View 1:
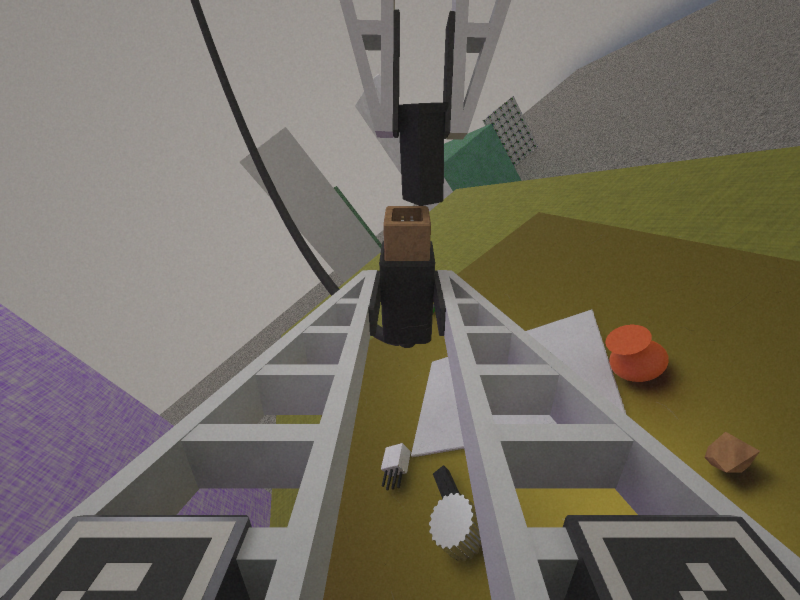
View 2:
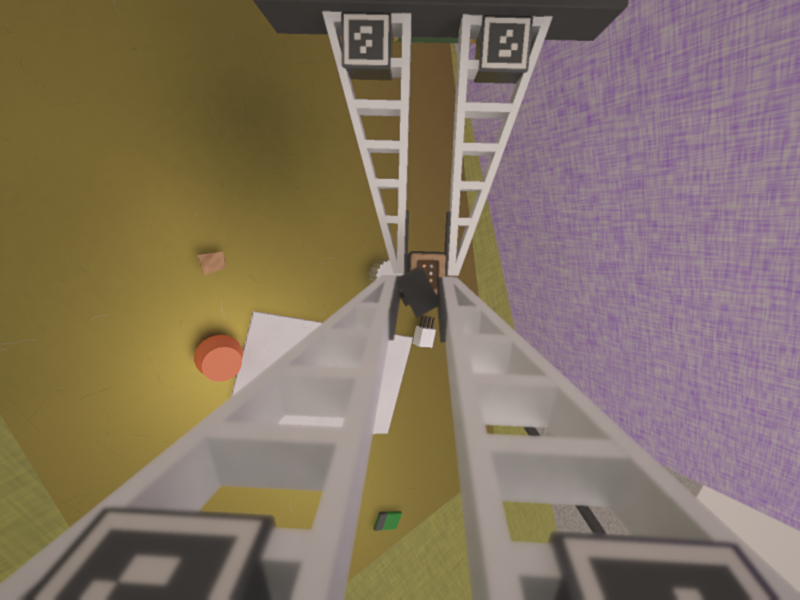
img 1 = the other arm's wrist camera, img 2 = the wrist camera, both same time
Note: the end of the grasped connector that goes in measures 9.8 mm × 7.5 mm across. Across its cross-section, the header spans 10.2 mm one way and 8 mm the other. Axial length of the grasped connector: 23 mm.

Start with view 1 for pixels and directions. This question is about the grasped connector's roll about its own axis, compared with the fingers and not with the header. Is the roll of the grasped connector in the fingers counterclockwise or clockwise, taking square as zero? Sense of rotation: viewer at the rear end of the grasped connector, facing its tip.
counterclockwise
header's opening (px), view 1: [407, 214]
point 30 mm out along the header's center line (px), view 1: [407, 80]
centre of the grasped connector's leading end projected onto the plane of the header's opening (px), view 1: [422, 210]
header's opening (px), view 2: [427, 274]
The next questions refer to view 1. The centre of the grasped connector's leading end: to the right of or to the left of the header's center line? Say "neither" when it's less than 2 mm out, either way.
right
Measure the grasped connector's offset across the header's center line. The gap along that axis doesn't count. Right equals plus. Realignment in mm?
-4 mm
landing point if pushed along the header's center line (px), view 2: [415, 283]
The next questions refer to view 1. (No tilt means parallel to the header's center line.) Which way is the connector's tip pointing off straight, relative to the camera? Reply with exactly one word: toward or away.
toward
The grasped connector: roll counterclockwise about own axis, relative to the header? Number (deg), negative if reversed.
30
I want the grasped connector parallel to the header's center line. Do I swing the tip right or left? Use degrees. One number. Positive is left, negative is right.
2
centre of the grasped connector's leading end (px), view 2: [415, 283]
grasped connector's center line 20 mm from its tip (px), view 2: [419, 292]
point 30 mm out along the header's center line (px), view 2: [432, 275]
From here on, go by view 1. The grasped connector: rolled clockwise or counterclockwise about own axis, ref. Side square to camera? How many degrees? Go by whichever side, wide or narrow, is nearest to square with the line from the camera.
counterclockwise, 32 deg
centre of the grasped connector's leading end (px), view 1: [422, 200]
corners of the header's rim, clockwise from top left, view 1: [392, 207], [421, 207], [423, 221], [391, 221]
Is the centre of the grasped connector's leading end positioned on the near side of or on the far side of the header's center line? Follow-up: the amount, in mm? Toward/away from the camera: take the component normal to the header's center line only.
far side, 3 mm
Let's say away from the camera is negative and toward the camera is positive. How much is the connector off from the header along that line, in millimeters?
-3 mm
